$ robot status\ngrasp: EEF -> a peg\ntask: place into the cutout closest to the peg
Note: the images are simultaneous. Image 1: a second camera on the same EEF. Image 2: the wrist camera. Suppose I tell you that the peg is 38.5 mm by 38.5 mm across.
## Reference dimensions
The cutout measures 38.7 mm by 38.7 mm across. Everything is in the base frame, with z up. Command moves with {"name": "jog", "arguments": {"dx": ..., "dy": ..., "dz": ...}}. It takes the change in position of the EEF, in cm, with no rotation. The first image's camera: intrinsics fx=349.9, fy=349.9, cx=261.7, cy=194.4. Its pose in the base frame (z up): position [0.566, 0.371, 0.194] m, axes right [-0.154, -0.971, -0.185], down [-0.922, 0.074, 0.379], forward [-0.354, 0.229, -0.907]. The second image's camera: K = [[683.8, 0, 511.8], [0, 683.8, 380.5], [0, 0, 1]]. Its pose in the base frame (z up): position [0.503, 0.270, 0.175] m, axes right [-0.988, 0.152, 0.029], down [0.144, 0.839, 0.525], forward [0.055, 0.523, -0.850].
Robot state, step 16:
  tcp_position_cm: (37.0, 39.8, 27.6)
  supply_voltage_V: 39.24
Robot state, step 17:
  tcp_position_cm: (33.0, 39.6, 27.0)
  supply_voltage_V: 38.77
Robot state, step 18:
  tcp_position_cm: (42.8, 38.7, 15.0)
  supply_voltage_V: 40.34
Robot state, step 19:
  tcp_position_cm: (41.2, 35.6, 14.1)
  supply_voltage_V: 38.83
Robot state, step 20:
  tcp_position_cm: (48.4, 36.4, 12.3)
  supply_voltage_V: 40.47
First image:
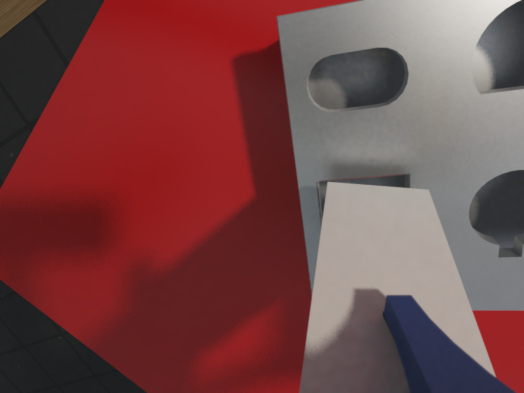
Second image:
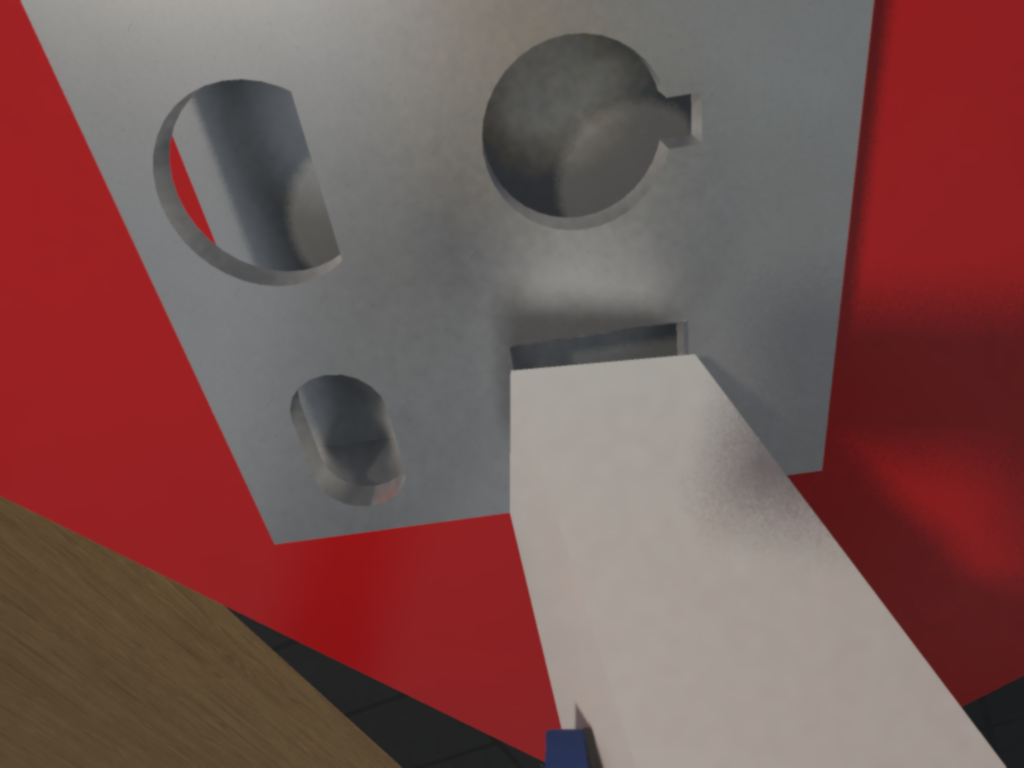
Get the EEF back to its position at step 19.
{"name": "jog", "arguments": {"dx": -7.2, "dy": -0.8, "dz": 1.8}}
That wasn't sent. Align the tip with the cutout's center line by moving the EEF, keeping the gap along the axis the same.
{"name": "jog", "arguments": {"dx": -0.3, "dy": 0.2, "dz": 0.0}}
